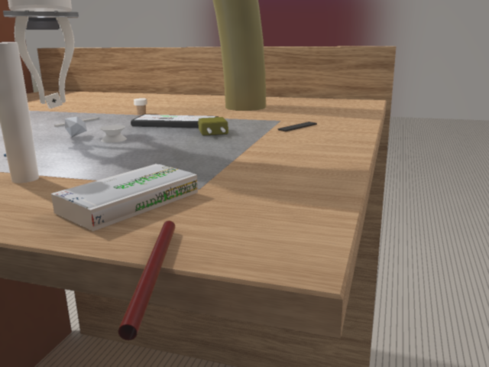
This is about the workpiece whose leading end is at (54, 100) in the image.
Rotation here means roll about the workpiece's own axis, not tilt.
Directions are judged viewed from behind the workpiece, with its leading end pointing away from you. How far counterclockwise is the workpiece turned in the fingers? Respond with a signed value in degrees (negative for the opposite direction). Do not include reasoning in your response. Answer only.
-15
